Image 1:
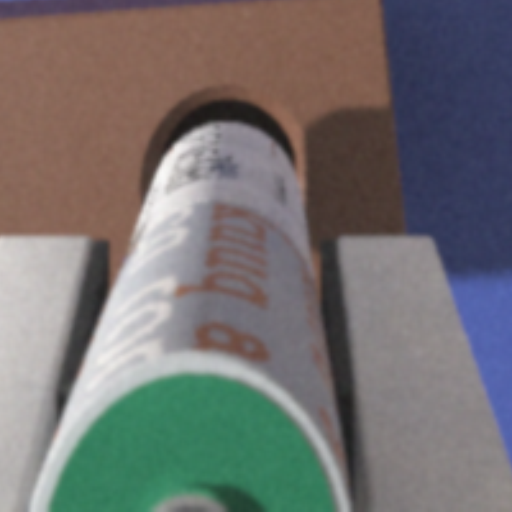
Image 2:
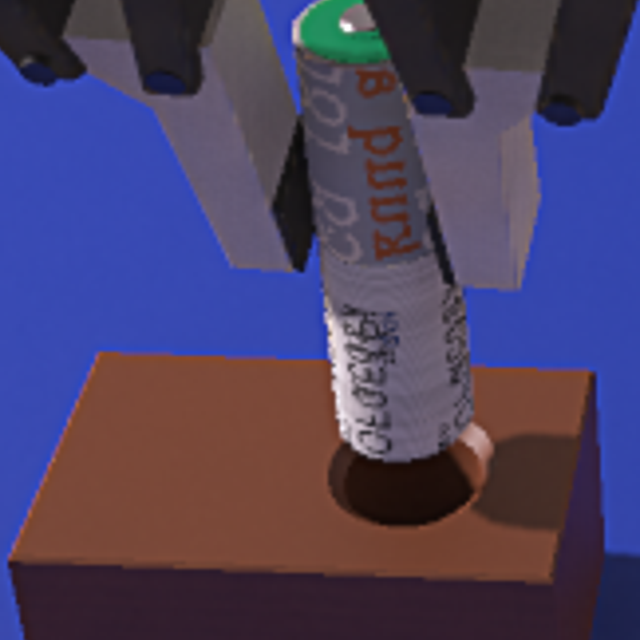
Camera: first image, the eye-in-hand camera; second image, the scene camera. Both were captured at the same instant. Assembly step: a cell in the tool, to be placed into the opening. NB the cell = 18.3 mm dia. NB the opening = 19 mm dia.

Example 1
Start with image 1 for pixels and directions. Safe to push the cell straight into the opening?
Yes. It's lined up and straight, so push it straight in.
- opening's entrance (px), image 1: (227, 183)
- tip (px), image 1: (226, 207)
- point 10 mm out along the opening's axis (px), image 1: (225, 205)
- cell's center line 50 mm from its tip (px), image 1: (204, 418)
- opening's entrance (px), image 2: (411, 467)
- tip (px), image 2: (406, 415)
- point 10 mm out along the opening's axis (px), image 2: (406, 413)
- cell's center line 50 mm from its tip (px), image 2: (377, 121)
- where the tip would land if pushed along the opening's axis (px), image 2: (412, 468)
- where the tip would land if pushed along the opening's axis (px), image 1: (228, 184)

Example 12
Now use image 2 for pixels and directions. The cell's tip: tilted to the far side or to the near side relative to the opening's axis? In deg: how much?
near side, 0.3°
